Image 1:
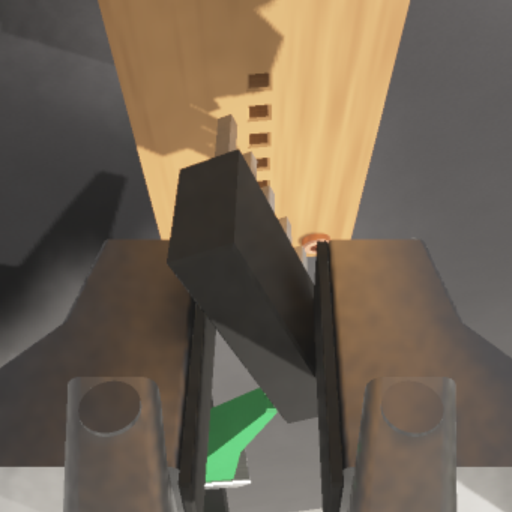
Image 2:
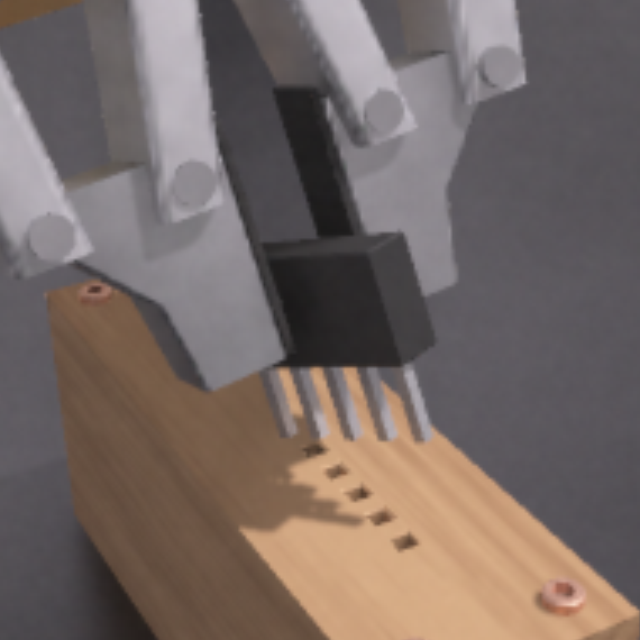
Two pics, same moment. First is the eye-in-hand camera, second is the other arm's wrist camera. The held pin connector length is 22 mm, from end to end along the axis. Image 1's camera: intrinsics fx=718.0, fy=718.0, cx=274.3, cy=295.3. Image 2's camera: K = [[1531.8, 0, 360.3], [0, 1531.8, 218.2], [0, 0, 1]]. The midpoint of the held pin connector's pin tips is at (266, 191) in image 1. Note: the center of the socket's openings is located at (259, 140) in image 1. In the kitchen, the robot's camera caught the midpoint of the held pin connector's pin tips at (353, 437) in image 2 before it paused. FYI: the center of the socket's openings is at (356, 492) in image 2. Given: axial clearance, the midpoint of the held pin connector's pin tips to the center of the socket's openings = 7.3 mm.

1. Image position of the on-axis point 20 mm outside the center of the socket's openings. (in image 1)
(280, 294)

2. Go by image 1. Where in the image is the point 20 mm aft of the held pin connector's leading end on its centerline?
(264, 328)

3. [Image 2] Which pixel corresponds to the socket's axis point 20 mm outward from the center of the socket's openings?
(352, 338)

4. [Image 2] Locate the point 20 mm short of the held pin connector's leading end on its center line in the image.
(300, 269)

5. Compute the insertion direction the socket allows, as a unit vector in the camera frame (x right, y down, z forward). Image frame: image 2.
[0.02, 0.90, 0.44]

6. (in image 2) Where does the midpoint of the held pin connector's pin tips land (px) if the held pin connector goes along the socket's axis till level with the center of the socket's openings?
(355, 491)

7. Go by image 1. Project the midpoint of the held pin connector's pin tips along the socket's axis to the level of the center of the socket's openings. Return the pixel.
(259, 139)

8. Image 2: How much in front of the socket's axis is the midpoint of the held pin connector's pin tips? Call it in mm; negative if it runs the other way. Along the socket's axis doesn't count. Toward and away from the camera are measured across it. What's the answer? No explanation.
-0.2

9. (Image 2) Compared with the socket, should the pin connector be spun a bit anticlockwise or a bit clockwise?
clockwise

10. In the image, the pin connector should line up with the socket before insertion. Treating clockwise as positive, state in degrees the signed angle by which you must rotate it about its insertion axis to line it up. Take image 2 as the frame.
+23°

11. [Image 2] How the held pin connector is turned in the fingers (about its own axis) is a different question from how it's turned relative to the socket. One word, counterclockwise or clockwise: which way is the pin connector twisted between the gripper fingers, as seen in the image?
counterclockwise

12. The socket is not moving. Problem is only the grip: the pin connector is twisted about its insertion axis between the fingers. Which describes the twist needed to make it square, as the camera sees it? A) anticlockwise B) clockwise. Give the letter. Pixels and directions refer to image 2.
B

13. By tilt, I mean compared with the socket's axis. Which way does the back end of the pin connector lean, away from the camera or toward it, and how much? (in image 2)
Away from the camera, 13 degrees.

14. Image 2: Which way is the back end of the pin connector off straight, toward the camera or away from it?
Away from the camera, by 13°.

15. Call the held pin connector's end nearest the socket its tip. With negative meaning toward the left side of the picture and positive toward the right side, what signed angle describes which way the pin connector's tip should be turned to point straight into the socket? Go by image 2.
-15°

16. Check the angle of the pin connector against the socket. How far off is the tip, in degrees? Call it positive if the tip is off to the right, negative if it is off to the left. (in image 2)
+15°
